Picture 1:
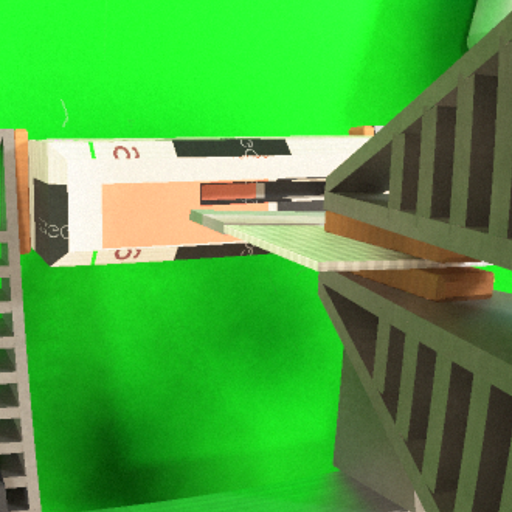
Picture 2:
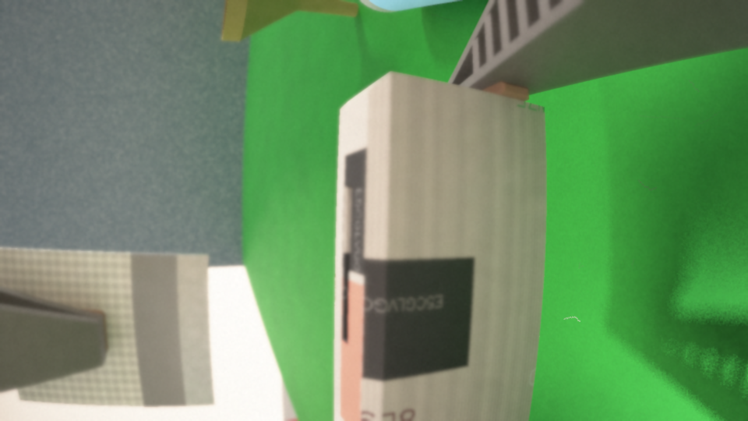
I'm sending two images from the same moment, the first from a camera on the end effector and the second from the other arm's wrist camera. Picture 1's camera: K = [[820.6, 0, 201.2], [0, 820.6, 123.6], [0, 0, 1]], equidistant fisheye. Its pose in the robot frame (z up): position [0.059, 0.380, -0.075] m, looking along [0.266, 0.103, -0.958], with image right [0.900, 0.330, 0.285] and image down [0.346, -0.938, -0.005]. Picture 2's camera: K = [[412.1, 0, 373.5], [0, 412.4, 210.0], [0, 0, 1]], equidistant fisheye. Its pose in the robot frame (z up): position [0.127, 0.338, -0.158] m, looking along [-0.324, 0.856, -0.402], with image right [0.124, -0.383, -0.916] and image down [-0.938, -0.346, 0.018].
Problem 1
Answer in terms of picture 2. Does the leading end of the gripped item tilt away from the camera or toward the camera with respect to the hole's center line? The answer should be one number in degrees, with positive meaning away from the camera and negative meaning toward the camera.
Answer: 2

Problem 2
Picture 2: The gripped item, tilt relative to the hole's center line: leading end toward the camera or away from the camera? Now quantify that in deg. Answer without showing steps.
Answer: Away, 2 degrees

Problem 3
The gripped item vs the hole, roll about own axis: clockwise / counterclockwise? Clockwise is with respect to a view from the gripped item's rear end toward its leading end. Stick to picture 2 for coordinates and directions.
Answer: Clockwise

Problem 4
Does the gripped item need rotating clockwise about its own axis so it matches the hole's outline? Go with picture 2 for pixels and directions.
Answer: No

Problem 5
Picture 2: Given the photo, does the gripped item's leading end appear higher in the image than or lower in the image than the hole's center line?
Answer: Lower

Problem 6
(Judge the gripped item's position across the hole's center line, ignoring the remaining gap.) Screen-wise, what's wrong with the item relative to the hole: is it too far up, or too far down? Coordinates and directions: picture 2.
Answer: It's too far down on the screen.
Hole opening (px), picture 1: (280, 191)
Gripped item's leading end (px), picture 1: (281, 216)
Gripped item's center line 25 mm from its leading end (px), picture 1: (409, 255)
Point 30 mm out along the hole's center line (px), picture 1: (404, 211)
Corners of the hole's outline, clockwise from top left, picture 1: (202, 185), (352, 179), (352, 196), (202, 203)
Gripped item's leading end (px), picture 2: (210, 333)
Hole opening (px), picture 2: (346, 265)
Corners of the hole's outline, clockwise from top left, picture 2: (345, 187), (351, 186), (347, 342), (342, 338)
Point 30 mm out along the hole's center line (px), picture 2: (127, 264)
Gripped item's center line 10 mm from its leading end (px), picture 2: (135, 334)
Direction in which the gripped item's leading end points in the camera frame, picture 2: [0.90, 0.03, 0.43]
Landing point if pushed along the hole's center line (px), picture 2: (347, 327)
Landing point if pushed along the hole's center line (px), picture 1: (219, 201)
